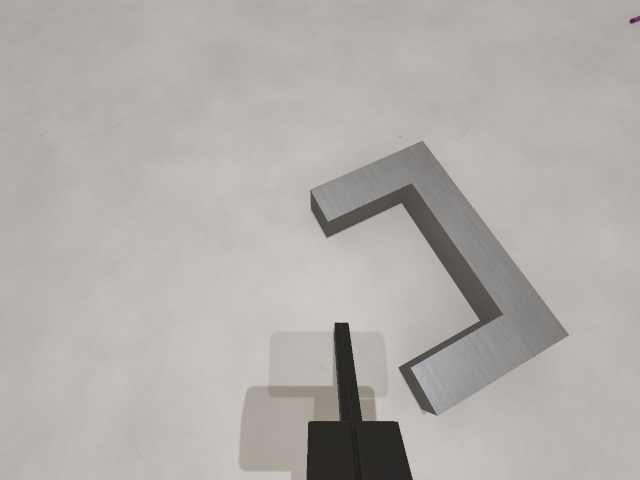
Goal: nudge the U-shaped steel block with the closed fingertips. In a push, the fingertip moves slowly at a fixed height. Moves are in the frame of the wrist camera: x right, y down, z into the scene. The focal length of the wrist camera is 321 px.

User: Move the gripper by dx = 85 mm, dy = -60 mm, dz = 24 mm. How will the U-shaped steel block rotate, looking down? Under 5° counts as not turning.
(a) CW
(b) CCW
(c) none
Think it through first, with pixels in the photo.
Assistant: The push goes from (341, 329) to (489, 211).
In the photo, it goes mostly right.
The center of mass is at (436, 255).
The push's line passes through the center of mass.
Pushing right, through the center of mass, slides it with almost no turn.
Answer: c
